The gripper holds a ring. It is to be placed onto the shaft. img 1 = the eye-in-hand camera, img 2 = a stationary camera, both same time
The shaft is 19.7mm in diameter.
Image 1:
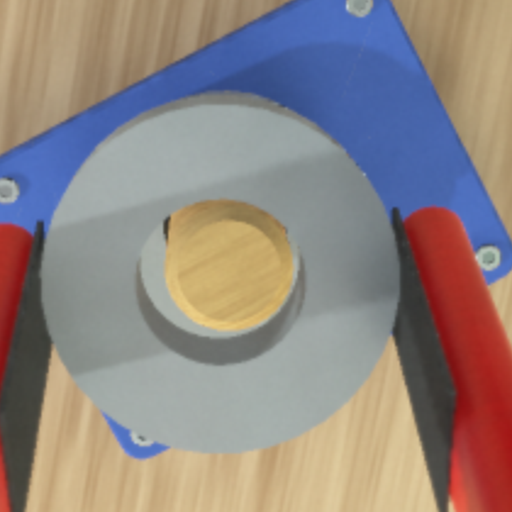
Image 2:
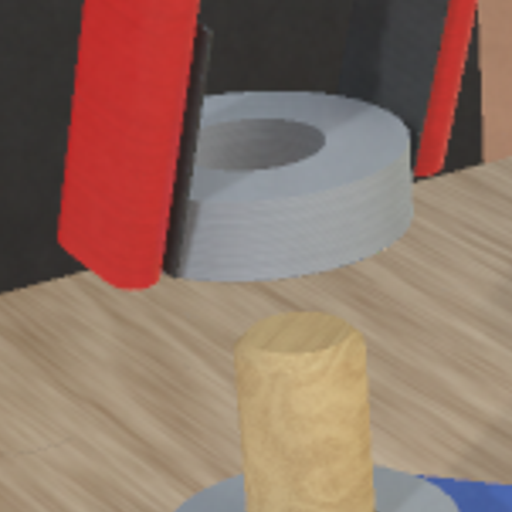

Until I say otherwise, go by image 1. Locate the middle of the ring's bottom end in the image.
(219, 260)

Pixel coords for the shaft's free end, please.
(229, 271)

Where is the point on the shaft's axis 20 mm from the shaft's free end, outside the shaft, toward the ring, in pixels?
(232, 307)

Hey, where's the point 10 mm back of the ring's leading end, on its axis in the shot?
(220, 279)

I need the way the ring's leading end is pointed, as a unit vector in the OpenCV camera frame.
[-0.02, -0.16, 0.99]

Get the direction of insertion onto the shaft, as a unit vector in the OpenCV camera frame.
[-0.02, -0.16, 0.99]

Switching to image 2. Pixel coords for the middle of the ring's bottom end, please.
(257, 222)

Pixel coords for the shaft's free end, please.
(298, 332)

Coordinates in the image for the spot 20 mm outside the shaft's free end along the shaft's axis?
(289, 205)

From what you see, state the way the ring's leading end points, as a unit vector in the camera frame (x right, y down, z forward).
[0.04, 0.87, 0.50]

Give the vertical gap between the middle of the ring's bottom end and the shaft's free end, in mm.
16.5 mm

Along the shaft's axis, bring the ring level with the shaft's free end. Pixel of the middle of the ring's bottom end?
(265, 325)

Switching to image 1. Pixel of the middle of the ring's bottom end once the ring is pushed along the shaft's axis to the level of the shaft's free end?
(218, 235)

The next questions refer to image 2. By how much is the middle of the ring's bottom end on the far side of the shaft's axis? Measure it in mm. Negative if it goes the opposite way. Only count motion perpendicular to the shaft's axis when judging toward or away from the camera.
+3.3

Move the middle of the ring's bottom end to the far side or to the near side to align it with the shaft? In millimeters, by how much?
near side, 3.3 mm
